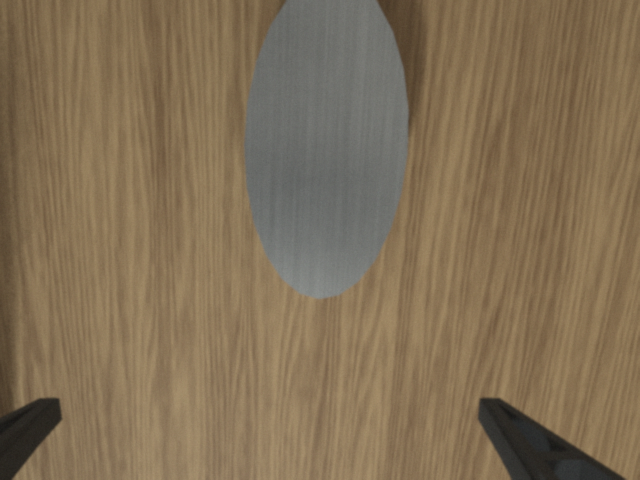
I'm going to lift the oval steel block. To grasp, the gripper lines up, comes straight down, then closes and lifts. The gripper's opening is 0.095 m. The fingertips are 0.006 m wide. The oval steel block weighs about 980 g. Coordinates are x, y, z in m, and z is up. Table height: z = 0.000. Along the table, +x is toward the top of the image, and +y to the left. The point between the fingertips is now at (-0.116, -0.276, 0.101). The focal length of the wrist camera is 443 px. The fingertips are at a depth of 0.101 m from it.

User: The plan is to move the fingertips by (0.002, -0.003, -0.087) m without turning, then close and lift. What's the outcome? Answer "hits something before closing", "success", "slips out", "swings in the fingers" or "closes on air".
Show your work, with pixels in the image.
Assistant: Open fingertips: (185, 280) and (412, 280)
Their height above the table: 0.014 m
Way in: clear.
The fingers overlap it by 0.009 m from their tips.
They meet a corner or a slope.
That's too steep for friction to hold.
Answer: slips out
